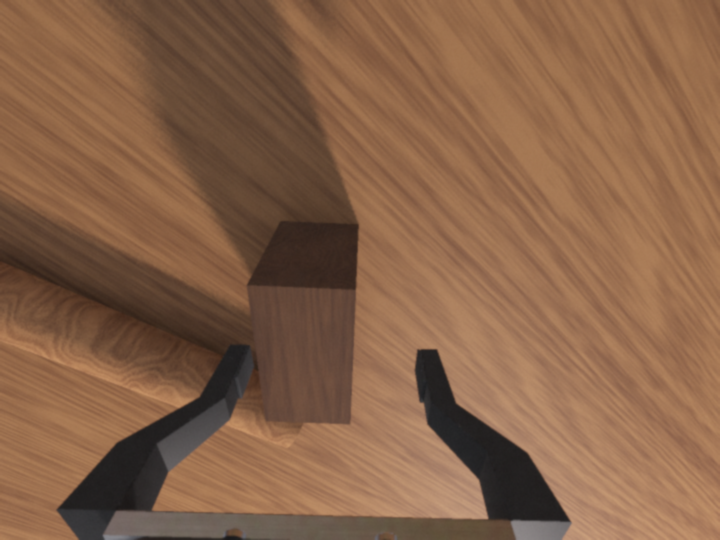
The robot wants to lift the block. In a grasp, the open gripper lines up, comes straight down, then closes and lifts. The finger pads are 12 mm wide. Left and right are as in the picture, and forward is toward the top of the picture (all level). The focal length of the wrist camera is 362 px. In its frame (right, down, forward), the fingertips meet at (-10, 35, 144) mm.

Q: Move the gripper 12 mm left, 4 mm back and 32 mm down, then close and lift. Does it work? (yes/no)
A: yes

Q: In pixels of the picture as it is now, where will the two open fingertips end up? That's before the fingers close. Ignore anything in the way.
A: (247, 314) and (382, 317)

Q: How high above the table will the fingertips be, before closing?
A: 25 mm

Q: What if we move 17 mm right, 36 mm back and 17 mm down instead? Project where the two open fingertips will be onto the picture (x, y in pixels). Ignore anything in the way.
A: (307, 385) and (440, 388)
